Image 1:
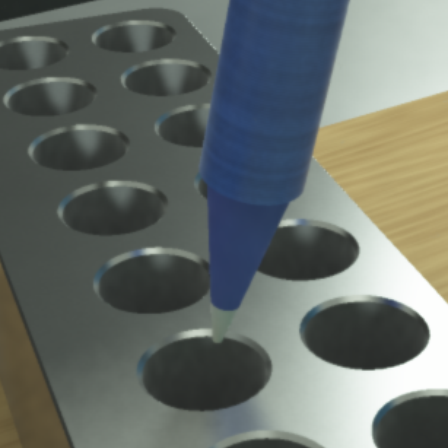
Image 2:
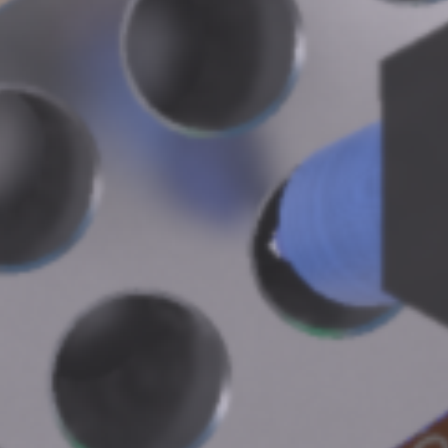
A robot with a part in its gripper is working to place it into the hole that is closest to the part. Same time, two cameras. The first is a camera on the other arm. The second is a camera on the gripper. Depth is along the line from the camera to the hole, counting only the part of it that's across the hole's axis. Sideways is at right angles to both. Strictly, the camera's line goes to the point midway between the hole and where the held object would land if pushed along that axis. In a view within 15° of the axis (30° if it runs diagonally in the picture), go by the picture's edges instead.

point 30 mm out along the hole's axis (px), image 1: [196, 192]
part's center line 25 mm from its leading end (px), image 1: [246, 204]
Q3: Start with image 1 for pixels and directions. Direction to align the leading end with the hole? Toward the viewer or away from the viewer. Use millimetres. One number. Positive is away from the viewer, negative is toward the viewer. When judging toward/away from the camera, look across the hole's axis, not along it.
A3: -7
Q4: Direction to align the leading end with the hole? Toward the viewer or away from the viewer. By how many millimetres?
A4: 7 mm toward
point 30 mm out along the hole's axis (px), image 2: [439, 289]
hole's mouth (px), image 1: [204, 368]
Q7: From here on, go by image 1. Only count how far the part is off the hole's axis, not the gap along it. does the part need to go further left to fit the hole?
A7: yes
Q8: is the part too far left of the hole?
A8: no
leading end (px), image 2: [277, 245]
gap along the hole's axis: 0 mm
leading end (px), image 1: [217, 339]
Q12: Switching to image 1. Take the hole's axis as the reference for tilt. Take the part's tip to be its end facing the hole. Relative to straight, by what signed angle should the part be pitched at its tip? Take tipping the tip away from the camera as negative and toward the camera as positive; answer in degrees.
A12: +3°
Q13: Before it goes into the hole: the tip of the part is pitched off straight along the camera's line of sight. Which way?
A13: Away from the lens
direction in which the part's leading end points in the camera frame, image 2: [-0.13, 0.13, 0.98]
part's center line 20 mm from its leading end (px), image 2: [330, 230]
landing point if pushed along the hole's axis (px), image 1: [217, 341]
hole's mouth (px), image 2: [339, 247]
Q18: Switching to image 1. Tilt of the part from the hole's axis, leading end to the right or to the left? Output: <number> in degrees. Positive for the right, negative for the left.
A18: -11
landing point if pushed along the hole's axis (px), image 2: [277, 245]
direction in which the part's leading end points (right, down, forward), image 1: [-0.17, 0.80, 0.58]
